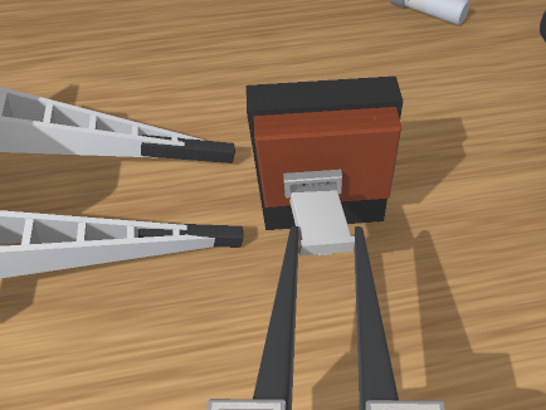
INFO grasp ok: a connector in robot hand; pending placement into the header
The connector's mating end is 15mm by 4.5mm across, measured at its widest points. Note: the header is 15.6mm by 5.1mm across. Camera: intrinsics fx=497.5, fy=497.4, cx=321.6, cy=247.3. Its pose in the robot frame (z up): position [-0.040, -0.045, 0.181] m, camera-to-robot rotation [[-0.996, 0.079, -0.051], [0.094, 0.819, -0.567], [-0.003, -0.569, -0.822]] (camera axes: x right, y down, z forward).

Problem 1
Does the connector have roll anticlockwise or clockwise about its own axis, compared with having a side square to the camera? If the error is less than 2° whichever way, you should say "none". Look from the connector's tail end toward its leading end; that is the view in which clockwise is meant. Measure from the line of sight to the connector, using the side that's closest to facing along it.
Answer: clockwise

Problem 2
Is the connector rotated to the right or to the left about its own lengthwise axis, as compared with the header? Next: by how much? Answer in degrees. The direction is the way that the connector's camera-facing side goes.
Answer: right, 10°

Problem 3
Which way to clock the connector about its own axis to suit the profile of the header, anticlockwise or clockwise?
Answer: anticlockwise

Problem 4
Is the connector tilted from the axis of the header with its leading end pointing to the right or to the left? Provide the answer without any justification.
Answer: left

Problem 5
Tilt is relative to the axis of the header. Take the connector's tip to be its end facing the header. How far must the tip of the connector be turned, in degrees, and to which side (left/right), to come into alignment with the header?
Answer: 7 degrees, right

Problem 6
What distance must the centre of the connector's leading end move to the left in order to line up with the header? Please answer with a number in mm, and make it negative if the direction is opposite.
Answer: -0.3

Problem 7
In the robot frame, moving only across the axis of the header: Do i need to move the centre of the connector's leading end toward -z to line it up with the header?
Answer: yes

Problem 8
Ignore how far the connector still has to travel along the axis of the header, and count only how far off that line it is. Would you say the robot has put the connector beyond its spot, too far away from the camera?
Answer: No

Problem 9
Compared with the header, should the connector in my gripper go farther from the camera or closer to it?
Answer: It should go farther from the camera.

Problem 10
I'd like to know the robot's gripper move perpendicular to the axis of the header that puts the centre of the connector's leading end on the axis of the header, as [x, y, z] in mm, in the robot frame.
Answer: [-0.5, 0.0, -4.6]

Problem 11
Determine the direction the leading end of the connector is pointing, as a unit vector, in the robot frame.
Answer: [0.12, -0.99, 0.03]

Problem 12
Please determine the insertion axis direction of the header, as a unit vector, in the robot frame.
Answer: [0.00, -1.00, 0.00]

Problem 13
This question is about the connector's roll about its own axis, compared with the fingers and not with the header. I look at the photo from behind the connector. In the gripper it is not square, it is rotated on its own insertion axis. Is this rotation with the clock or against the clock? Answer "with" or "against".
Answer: with

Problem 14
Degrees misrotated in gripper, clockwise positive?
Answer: +11°

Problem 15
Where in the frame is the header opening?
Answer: (313,188)

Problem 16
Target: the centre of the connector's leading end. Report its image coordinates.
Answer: (313,195)

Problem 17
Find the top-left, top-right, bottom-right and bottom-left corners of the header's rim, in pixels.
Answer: (289,184), (336,181), (336,191), (290,194)

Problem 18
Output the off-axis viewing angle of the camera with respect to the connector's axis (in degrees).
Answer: 52°

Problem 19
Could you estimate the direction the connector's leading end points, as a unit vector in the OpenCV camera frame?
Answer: [-0.22, -0.82, 0.53]

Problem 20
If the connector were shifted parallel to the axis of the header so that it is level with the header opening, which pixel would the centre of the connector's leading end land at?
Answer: (311,178)
